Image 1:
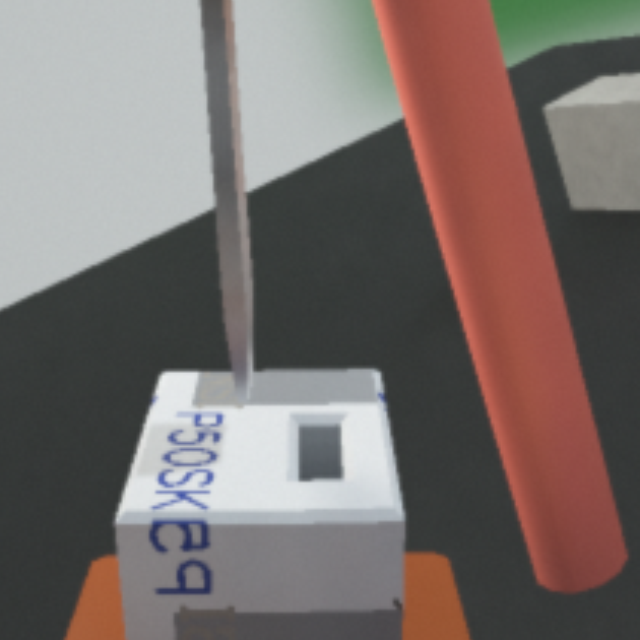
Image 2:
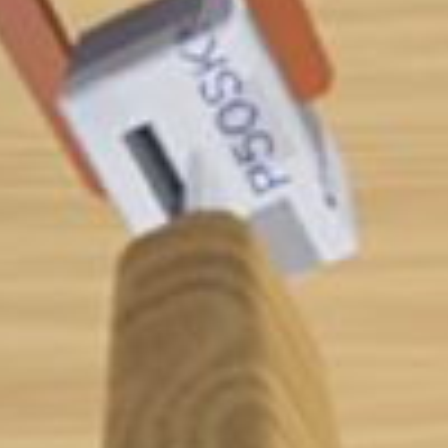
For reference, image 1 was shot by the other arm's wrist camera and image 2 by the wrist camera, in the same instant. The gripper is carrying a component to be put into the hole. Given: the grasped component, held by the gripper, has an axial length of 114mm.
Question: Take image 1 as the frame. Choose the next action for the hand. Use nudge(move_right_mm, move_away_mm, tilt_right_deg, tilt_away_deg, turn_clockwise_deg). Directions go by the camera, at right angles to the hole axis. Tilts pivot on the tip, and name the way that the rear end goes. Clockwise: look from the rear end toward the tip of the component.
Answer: nudge(6.4, -1.6, 2, 0, 0)
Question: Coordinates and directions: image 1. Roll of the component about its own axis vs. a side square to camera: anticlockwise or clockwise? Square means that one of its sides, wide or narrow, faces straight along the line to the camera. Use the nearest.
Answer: clockwise
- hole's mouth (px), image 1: (320, 444)
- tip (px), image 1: (245, 384)
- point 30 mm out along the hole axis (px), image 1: (314, 105)
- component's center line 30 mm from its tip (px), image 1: (219, 41)
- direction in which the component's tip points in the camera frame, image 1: [0.06, 0.98, 0.18]
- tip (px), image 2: (213, 179)
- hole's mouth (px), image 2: (158, 175)
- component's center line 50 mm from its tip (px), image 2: (225, 383)
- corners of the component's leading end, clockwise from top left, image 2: (192, 149), (199, 146), (233, 208), (226, 211)
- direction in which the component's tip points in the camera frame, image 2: [-0.04, -0.23, 0.97]
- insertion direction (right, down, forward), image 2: [-0.01, -0.25, 0.97]
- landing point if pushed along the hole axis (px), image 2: (213, 162)
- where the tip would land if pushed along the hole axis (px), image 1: (247, 439)
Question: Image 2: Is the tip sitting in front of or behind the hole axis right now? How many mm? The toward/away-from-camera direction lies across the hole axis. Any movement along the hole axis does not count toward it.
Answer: in front, 2.2 mm
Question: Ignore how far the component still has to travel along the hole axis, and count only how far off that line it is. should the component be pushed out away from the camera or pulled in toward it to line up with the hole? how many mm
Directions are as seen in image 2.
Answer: pushed out away from the camera, 2.2 mm
